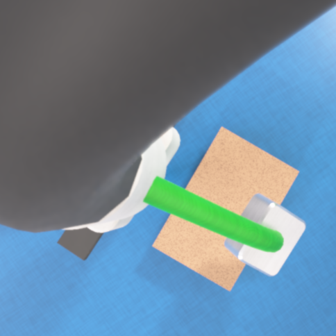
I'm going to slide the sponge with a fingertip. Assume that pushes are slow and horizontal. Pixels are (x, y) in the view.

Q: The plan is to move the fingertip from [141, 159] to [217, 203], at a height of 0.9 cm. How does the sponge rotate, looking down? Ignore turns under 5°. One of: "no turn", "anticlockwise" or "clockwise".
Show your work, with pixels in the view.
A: In the view, it goes mostly right.
The center of mass is at [226, 208].
The push's line passes through the center of mass.
Pushing right, through the center of mass, slides it with almost no turn.
Answer: no turn
